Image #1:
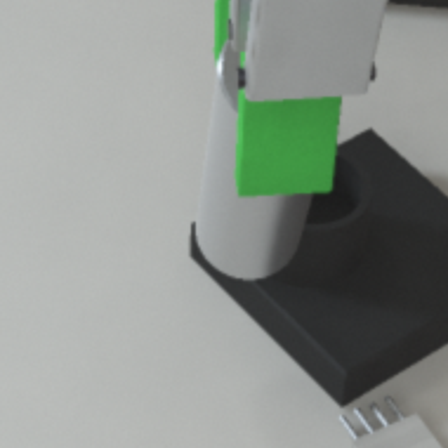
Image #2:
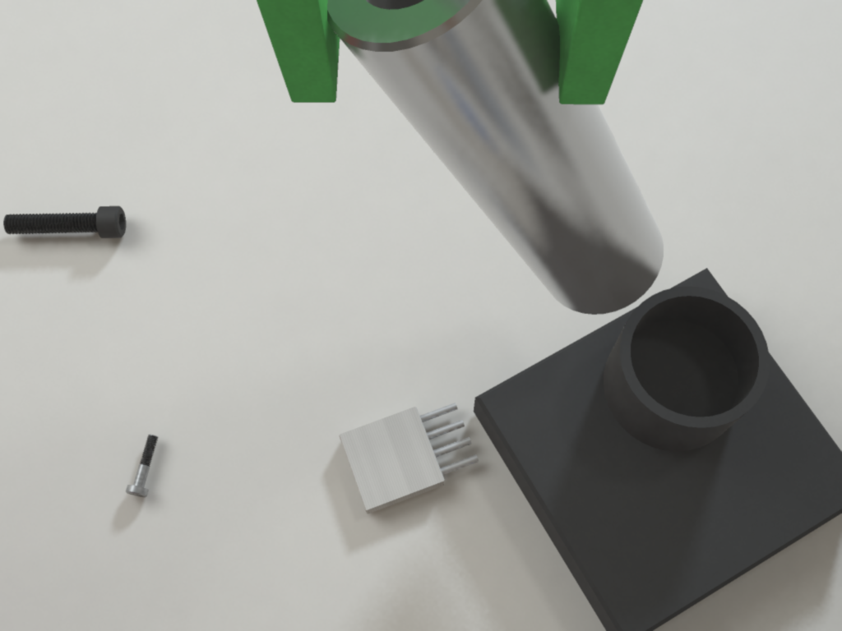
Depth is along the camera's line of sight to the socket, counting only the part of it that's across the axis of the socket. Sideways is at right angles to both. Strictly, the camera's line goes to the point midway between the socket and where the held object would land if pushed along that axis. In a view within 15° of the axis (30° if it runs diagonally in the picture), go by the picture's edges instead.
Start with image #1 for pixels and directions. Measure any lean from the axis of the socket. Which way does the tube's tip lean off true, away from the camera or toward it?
Away

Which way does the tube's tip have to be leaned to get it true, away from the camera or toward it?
Toward

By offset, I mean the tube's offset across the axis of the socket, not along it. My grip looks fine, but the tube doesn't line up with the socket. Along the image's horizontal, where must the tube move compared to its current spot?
To the right of it.

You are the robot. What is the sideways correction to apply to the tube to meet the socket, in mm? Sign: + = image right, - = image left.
+17.1 mm

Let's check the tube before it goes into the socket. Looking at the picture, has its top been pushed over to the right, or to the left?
Right

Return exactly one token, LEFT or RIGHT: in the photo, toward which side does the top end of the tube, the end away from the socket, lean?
RIGHT

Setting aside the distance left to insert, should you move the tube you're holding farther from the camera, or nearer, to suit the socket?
Farther

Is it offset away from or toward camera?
Toward
